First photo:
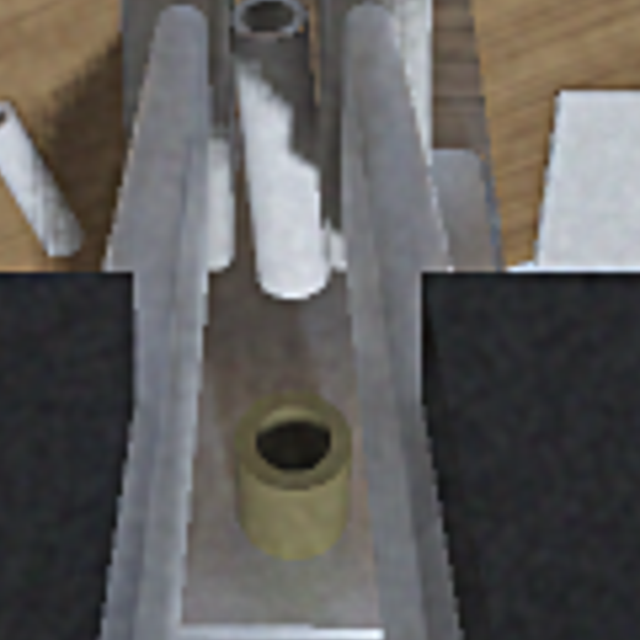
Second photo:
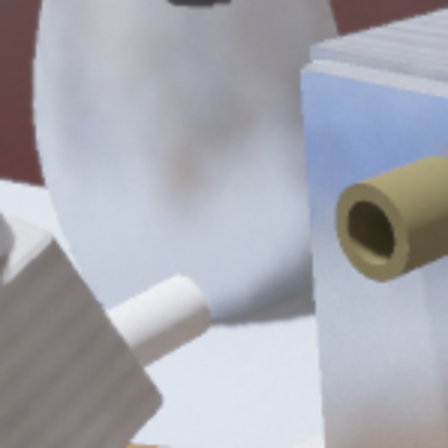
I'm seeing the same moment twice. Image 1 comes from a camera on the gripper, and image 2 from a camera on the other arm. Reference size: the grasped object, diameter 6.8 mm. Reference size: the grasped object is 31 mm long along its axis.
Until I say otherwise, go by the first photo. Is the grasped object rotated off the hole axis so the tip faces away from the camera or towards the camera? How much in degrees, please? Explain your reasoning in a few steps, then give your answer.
If it were straight, the grasped object would be seen about 40° from end-on
It's seen about 44° from end-on
Its tail end leans 44 - 40 = 4° away from the camera, so its tip points towards the camera
So: towards, 4°
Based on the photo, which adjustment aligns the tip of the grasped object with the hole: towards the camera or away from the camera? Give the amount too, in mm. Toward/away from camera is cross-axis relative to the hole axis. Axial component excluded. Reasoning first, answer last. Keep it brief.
The first photo: tip at (293, 271), hole at (293, 439)
The second photo: tip at (188, 305), hole at (370, 232)
Let g be the gap along the axis, d the offset away from the first photo's camera, and s the offset to the right in the first photo
s ≈ 0.0 mm
In the first photo it looks 15.3 mm out along the axis: 0.57 g + 0.82 d = 15.3
In the second photo it looks -0.2 mm across the axis (down is positive): 0.87 d - 0.49 s = -0.2
Solving: g = 27.2 mm, d = -0.2 mm
So: away, 0.2 mm
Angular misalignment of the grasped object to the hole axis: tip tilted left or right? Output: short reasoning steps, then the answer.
Tip at (293, 271)
30 mm back along its center line: (268, 22)
If it were straight, that would be at (293, 39)
The difference has a component of 25.0 px left
At about 11.86 px/mm, that's 25.0 / 11.86 = 2.1 mm
Its tail end leans asin(2.1 / 30) = 4° that way, so its tip points right
So: right
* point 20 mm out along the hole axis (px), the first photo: (293, 318)
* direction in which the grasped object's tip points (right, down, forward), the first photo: [0.10, 0.81, 0.58]
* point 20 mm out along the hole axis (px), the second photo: (241, 285)
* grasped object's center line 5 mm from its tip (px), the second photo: (152, 325)
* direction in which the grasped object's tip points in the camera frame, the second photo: [0.67, -0.33, 0.66]
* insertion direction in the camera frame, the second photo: [0.73, -0.25, 0.64]
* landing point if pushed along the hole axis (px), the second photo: (370, 231)
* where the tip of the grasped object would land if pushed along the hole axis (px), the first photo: (293, 441)
